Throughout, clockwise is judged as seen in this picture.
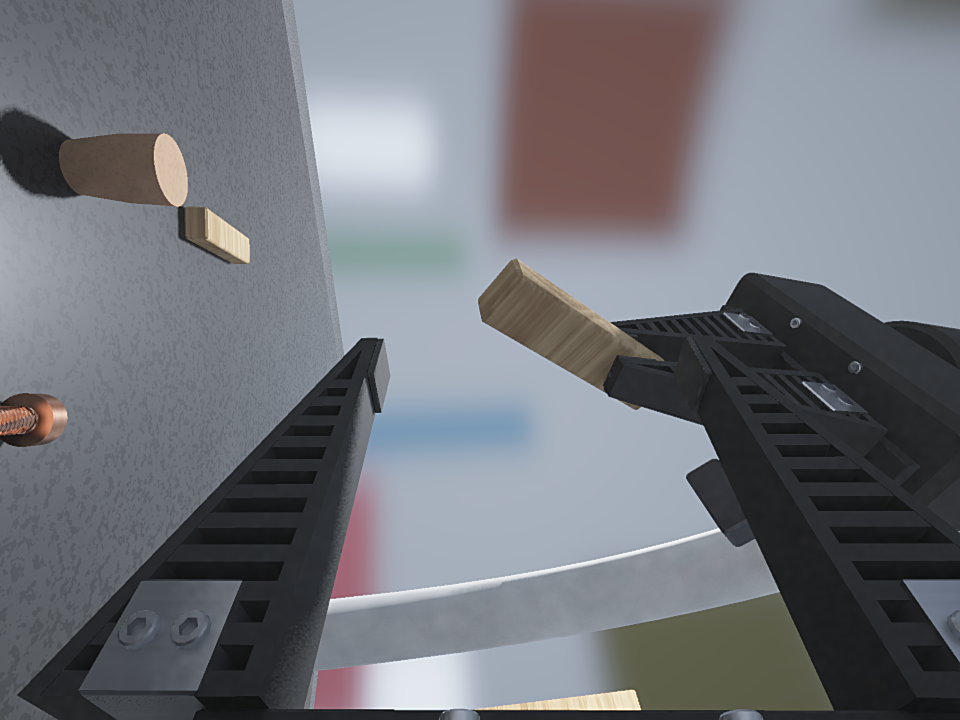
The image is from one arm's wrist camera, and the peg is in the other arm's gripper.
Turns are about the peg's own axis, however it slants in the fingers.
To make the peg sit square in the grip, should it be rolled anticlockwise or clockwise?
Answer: Anticlockwise
